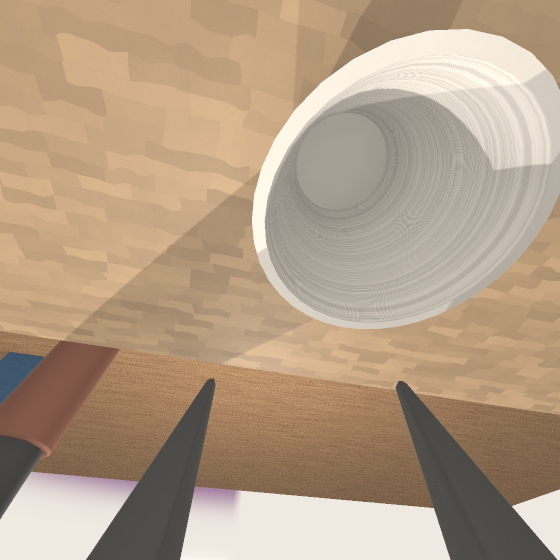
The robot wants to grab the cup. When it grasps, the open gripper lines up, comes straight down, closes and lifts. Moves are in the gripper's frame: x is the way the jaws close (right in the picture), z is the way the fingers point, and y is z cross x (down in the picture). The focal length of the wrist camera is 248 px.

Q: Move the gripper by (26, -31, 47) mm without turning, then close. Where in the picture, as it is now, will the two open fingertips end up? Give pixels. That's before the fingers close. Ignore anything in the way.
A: (274, 266) and (429, 267)

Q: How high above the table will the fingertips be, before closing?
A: 41 mm

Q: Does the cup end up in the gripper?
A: No

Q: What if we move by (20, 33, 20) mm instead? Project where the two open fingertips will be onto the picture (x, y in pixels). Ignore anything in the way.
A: (265, 383) and (404, 384)

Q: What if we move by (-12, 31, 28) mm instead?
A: (213, 367) and (345, 369)

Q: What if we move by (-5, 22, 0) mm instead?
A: (211, 407) and (374, 409)
